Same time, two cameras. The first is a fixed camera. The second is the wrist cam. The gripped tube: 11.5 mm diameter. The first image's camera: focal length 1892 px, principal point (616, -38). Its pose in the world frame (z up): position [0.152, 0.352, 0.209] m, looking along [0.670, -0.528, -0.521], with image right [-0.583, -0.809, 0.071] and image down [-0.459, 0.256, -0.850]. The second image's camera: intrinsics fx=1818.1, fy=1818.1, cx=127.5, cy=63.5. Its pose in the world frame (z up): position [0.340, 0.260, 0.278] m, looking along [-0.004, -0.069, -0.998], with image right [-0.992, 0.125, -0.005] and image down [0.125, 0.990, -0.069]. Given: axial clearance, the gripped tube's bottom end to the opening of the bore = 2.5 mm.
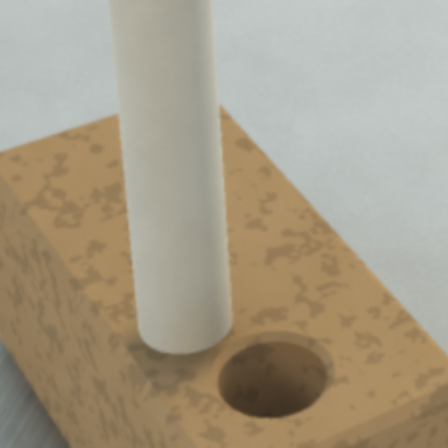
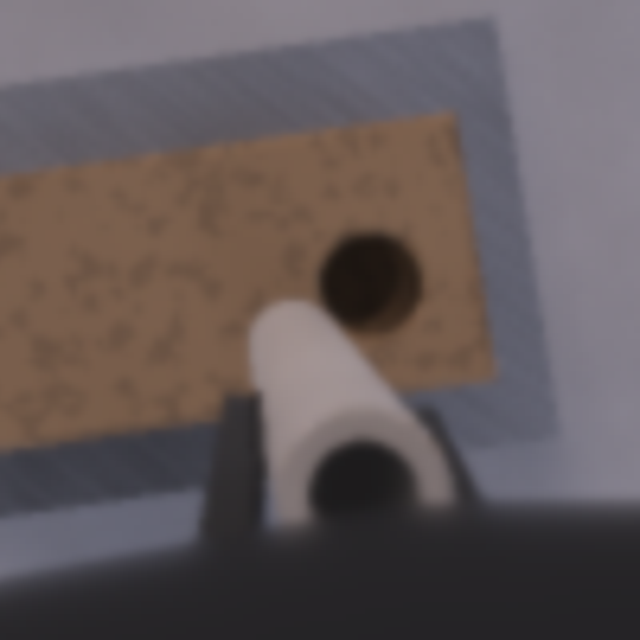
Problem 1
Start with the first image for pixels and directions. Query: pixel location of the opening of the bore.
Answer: (272, 373)
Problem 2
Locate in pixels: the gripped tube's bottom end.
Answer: (185, 323)
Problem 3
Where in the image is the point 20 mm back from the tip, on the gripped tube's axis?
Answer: (175, 193)
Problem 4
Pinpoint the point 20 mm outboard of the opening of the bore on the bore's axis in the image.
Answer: (268, 249)
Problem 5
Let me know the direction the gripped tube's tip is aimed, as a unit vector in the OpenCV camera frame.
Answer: [-0.05, 0.87, 0.49]
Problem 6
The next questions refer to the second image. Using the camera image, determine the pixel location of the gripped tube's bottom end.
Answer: (293, 345)
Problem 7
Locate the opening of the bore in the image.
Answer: (372, 285)
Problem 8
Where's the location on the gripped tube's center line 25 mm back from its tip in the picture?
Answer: (302, 364)
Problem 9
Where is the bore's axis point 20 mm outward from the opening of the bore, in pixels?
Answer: (393, 293)
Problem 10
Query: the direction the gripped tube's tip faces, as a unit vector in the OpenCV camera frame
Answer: [0.05, 0.07, 1.00]
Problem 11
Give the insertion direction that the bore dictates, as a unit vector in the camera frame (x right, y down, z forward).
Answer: [0.01, 0.07, 1.00]
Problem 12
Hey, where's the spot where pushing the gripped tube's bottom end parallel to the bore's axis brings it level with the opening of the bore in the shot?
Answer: (292, 344)
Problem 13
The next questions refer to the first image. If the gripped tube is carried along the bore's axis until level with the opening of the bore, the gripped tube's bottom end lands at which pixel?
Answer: (186, 337)
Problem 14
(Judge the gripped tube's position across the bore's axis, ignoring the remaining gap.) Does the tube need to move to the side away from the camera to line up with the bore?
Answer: No
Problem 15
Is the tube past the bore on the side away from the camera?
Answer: Yes
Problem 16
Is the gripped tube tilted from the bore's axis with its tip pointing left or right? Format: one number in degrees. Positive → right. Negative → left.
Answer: +1
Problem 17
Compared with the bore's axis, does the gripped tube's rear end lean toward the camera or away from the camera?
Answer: away
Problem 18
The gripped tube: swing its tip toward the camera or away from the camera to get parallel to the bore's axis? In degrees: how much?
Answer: away, 3°
